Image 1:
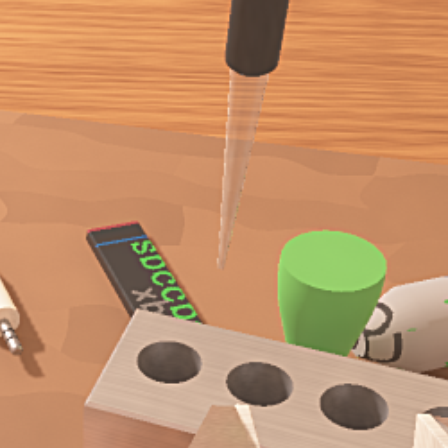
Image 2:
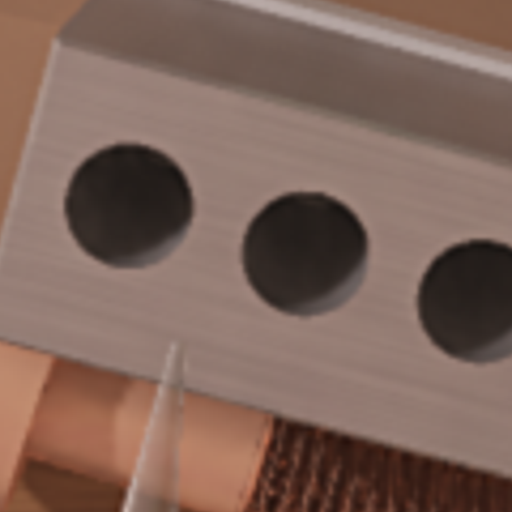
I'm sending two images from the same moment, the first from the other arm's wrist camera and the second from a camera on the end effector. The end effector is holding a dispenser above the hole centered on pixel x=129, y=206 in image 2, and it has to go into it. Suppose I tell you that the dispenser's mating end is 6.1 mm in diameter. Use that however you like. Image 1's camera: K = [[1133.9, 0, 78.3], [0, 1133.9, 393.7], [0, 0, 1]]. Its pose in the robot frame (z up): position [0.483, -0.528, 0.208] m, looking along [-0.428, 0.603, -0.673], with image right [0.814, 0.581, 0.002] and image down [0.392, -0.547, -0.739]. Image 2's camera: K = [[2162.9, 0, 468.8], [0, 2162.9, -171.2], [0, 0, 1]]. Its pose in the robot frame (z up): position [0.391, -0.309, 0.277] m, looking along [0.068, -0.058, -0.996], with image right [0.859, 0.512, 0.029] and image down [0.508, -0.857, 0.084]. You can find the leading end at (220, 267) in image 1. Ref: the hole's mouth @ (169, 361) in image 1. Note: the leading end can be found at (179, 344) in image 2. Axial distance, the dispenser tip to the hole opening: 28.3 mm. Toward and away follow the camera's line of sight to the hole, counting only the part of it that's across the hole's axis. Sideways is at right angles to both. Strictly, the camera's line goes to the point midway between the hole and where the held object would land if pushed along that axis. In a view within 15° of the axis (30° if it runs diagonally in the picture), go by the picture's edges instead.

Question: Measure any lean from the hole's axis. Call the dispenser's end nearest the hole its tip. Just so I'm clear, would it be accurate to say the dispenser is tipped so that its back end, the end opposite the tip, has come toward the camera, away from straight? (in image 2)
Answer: No
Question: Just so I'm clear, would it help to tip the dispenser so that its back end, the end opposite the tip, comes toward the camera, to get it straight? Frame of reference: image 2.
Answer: Yes
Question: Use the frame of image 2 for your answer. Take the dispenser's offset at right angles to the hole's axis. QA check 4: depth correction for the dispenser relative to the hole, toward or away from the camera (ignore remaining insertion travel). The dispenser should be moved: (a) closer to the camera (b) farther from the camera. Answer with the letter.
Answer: a
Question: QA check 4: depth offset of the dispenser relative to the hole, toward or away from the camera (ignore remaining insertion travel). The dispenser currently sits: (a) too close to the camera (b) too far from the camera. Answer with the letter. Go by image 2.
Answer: b
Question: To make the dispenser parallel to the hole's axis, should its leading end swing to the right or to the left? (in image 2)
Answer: right
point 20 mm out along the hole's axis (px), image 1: (175, 283)
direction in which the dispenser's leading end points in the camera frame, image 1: [0.00, 0.60, 0.80]
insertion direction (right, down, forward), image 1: [0.00, 0.74, 0.67]
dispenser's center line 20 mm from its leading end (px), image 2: (158, 466)
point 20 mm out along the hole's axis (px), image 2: (102, 260)
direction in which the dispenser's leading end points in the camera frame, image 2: [-0.04, -0.27, 0.96]
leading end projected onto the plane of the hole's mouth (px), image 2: (207, 257)
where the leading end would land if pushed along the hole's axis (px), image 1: (208, 381)
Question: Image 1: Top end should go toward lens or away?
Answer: away
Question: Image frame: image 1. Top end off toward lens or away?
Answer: toward
